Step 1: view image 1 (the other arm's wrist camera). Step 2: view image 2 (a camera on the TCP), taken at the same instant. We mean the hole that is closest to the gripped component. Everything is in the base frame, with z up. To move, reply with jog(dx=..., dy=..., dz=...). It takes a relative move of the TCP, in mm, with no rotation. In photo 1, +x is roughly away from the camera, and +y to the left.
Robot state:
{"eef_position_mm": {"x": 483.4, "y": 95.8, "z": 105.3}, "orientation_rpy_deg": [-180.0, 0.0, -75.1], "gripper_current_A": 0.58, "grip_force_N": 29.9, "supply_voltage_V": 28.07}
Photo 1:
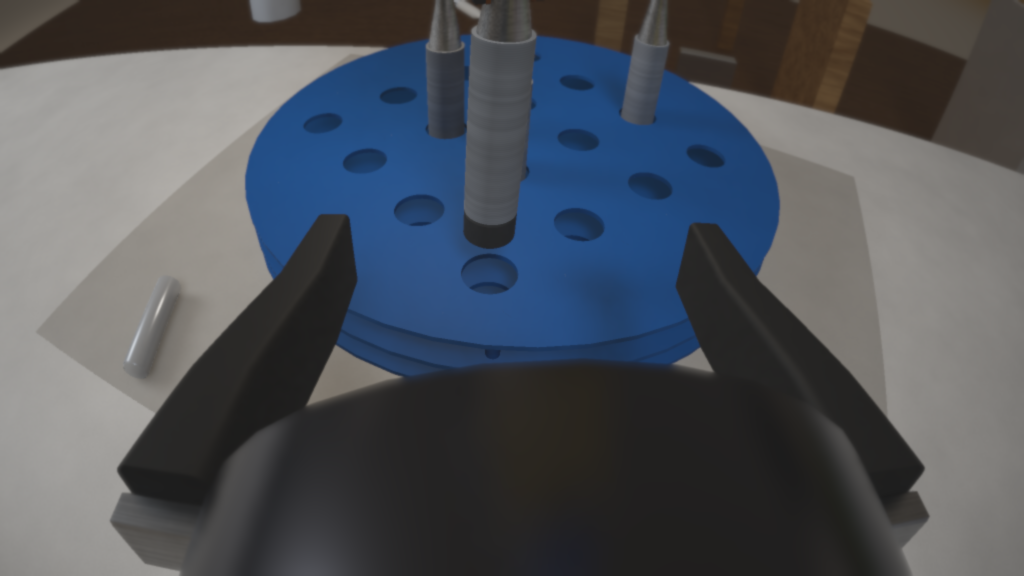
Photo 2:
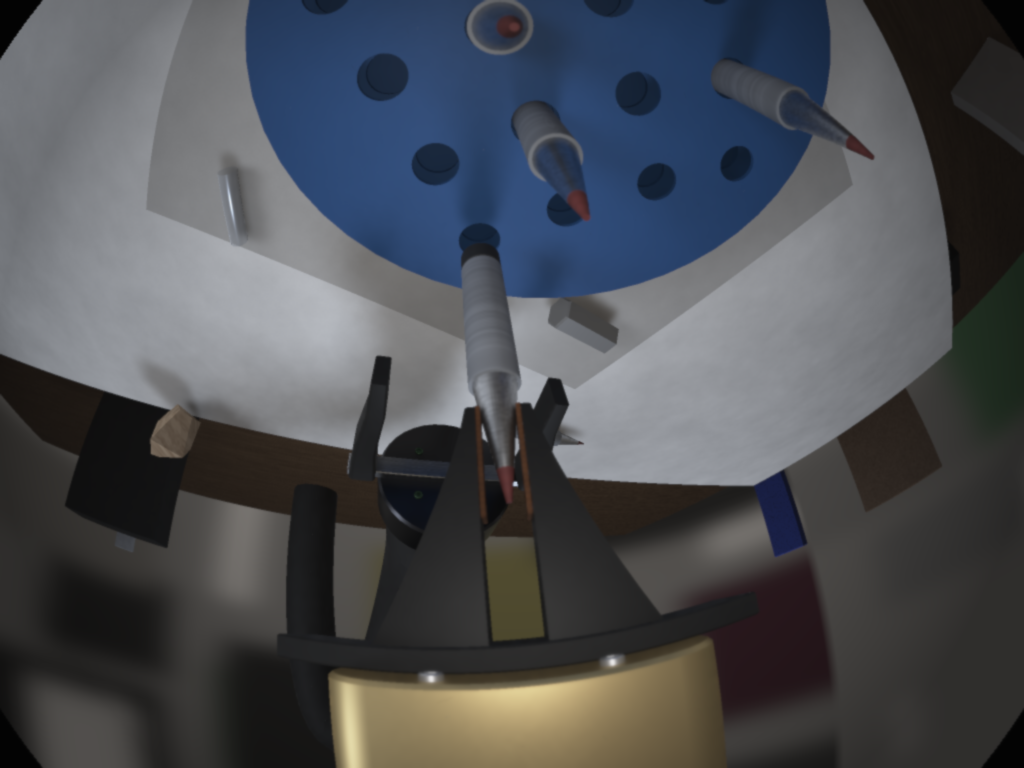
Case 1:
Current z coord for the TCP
105.3 mm

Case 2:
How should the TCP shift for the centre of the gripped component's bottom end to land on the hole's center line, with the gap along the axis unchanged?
jog(dx=-1.8, dy=-0.5, dz=0.0)
